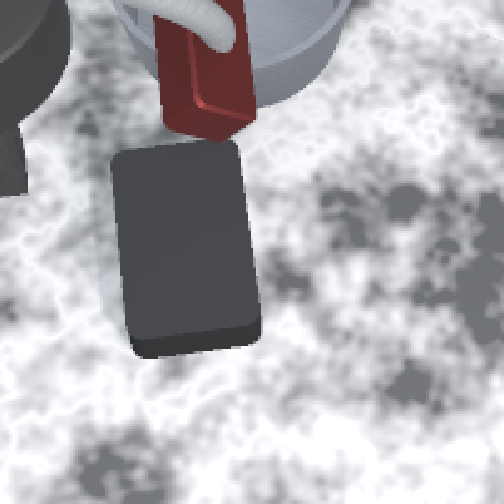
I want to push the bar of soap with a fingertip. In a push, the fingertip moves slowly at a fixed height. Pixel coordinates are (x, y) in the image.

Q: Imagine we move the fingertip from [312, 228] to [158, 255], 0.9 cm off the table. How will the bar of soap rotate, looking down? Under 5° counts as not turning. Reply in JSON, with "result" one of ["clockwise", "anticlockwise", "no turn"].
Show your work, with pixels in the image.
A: In the image, it goes mostly left.
The center of mass is at [185, 246].
The push's line passes through the center of mass.
Pushing left, through the center of mass, slides it with almost no turn.
Answer: {"result": "no turn"}
